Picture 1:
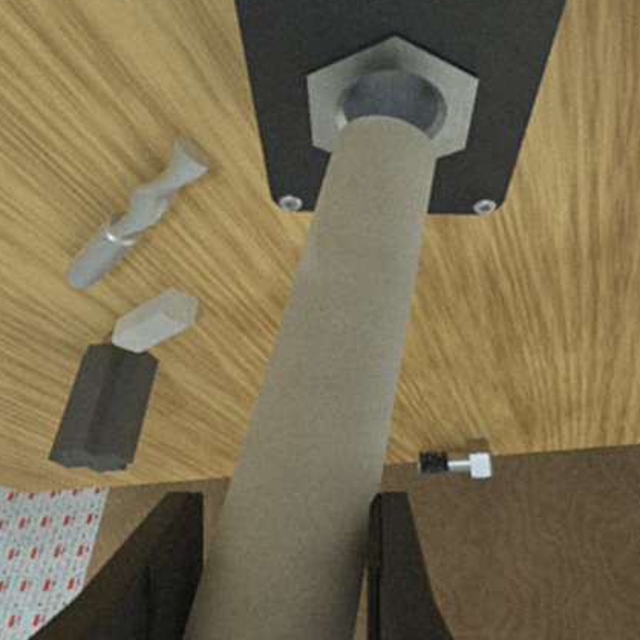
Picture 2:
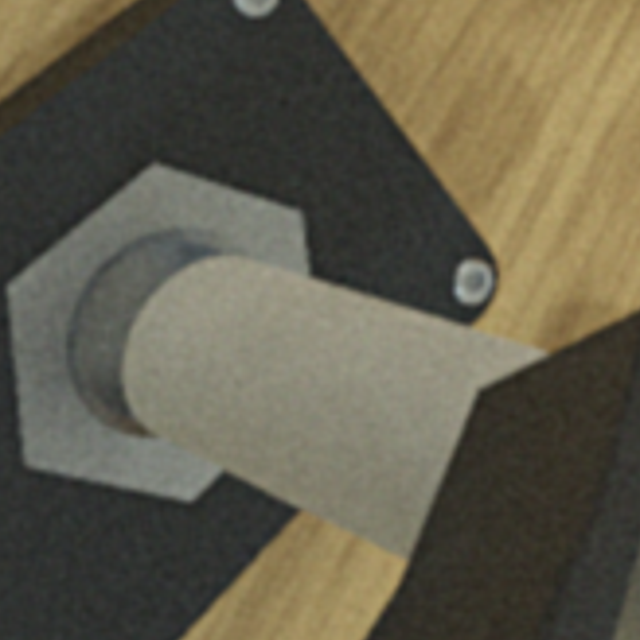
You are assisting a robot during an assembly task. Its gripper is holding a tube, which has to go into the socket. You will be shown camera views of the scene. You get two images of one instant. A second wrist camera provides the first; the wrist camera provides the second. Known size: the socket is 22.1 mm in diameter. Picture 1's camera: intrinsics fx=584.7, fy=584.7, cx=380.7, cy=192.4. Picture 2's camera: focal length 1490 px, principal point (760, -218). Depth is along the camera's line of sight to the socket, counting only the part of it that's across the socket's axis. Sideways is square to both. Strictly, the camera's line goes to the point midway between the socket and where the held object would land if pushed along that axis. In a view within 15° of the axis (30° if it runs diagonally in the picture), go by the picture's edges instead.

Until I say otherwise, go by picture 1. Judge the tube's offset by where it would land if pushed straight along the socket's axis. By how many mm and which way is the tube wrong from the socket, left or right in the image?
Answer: 1.2 mm left

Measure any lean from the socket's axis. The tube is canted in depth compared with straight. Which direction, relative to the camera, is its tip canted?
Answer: Toward the camera

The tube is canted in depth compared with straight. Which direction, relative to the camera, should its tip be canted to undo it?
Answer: Away from the camera

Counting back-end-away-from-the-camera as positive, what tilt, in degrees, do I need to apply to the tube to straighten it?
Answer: -3 degrees

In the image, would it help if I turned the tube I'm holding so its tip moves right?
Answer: No

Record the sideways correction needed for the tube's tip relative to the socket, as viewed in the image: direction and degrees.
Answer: Left, 11°
